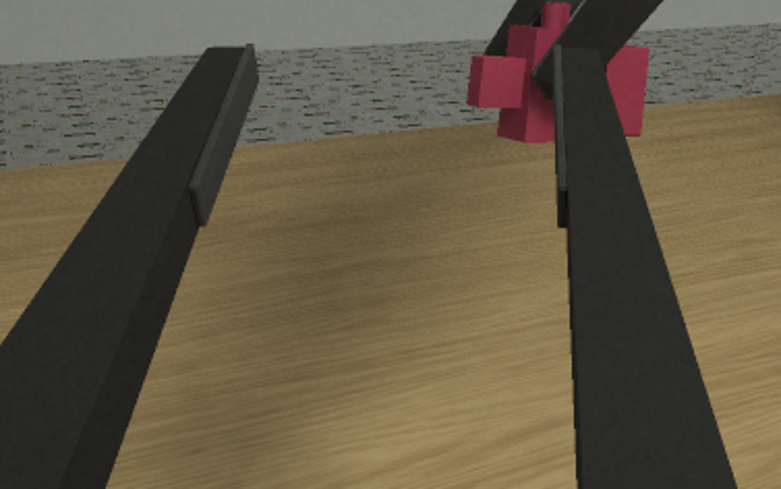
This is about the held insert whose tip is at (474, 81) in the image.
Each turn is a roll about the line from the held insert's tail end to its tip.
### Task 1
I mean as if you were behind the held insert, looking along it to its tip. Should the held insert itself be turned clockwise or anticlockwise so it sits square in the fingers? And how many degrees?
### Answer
3° anticlockwise
